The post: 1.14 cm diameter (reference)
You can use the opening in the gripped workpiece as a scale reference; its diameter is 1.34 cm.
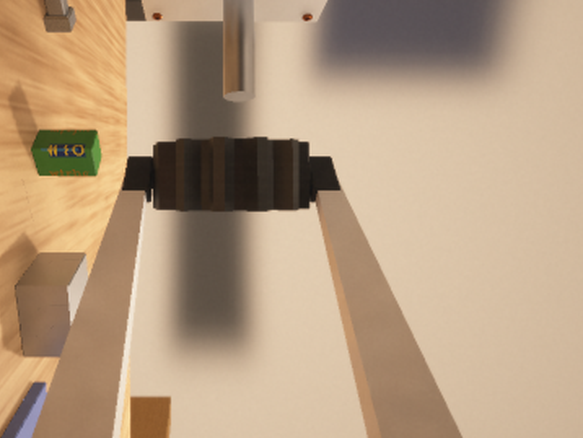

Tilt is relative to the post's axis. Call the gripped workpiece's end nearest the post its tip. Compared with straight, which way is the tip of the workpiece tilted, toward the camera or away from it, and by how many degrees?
Toward the camera, 7°

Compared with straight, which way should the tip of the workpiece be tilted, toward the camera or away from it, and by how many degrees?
Away from the camera, 7°

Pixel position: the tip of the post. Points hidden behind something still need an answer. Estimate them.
[239, 96]

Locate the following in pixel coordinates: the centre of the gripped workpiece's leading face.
[230, 144]

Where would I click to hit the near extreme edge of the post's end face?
[239, 91]

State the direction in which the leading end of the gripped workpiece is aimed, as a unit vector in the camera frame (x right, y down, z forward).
[0.00, -1.00, 0.02]

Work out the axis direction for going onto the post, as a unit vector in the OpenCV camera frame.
[0.00, -0.99, 0.14]

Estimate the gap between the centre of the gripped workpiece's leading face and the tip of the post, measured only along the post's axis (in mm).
17.0 mm

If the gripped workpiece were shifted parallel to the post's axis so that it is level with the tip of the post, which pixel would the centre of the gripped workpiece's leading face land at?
[229, 98]

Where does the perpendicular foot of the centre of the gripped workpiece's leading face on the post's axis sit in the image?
[239, 143]

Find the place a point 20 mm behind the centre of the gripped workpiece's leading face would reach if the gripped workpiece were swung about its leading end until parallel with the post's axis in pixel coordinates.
[230, 200]
